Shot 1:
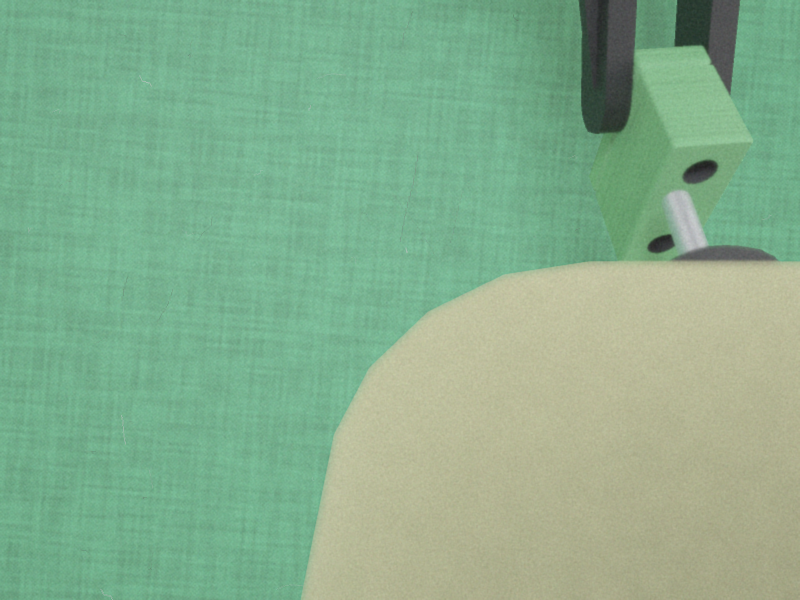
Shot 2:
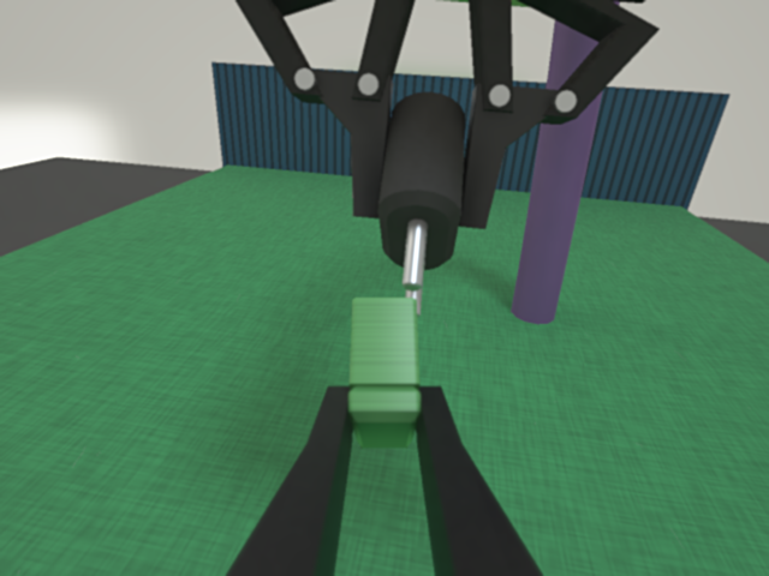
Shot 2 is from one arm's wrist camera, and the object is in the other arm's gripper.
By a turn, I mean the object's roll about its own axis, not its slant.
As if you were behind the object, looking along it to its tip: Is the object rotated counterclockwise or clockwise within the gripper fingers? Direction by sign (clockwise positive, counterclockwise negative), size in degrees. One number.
3
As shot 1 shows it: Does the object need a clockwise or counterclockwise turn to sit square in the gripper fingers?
counterclockwise
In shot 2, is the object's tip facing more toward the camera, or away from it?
toward
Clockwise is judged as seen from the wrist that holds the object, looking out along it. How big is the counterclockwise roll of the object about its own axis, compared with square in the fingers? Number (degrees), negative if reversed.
-3
